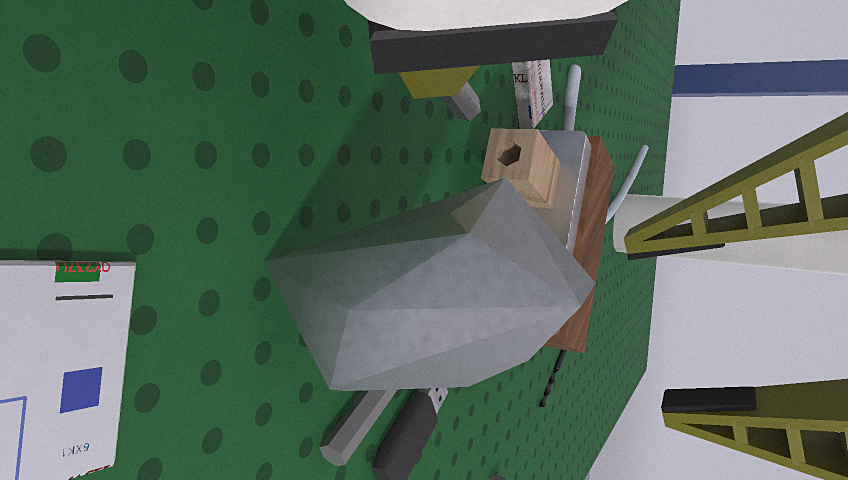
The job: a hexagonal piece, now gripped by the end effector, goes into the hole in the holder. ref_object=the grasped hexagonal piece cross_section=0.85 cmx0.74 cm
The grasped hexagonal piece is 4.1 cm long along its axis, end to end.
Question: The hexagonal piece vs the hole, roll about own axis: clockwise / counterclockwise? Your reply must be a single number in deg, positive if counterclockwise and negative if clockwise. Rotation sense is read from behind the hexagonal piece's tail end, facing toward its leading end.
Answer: 19
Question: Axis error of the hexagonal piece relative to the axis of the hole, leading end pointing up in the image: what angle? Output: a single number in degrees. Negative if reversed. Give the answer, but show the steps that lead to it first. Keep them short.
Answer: Leading end at x=467, y=108
10 mm back along its center line: x=456, y=92
If it were straight, that would be at x=454, y=92
The difference has a component of 0.4 px down in the image
At about 3.18 px/mm, that's 0.4 / 3.18 = 0.1 mm
Its tail end leans asin(0.1 / 10) = 1° that way, so its leading end points up in the image
Answer: 1
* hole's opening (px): x=509, y=153
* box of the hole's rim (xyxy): [497, 141, 521, 165]
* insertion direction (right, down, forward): [0.44, 0.26, 0.86]
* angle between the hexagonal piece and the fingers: 23 degrees
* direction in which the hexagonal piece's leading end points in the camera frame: [0.39, 0.25, 0.88]
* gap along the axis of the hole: 35.0 mm
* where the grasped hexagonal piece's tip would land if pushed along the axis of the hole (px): x=506, y=153
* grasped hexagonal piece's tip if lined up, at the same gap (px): x=470, y=108
